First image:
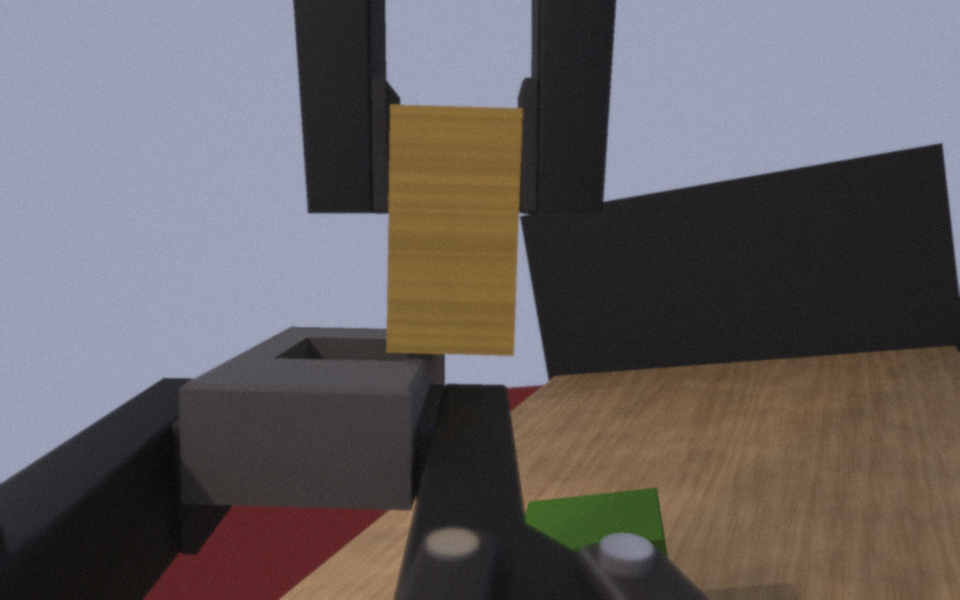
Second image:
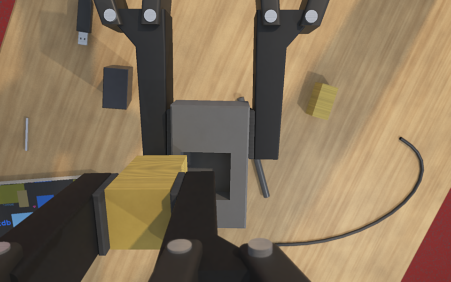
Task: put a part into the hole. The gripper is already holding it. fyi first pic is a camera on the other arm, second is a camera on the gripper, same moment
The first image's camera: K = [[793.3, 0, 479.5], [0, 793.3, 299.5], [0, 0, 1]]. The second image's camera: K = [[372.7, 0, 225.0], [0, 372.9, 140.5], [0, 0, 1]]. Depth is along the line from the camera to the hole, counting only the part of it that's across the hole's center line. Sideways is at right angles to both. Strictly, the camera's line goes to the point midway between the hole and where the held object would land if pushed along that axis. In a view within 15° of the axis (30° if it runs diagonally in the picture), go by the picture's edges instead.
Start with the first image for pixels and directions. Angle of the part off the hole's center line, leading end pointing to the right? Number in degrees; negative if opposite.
-1
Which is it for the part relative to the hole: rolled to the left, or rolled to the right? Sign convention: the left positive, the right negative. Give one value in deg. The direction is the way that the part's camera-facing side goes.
-2
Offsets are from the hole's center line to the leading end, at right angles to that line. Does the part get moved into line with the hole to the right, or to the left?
left
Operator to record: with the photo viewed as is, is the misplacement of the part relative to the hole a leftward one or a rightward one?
Rightward
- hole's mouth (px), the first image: [350, 348]
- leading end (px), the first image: [452, 343]
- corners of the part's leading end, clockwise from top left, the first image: [399, 332], [509, 335], [513, 356], [386, 352]
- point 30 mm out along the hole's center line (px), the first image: [350, 161]
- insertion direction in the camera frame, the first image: [-0.01, 0.99, 0.12]
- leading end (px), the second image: [163, 178]
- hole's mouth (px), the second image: [205, 176]
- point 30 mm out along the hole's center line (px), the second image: [198, 207]
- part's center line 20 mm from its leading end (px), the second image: [151, 198]
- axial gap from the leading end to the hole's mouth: 1.0 mm
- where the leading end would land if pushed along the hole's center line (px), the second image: [163, 178]
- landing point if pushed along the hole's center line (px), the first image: [452, 349]
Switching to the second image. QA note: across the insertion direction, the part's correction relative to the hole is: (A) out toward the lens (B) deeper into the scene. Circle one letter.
A
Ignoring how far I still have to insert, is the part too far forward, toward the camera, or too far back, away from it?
It's too far back.
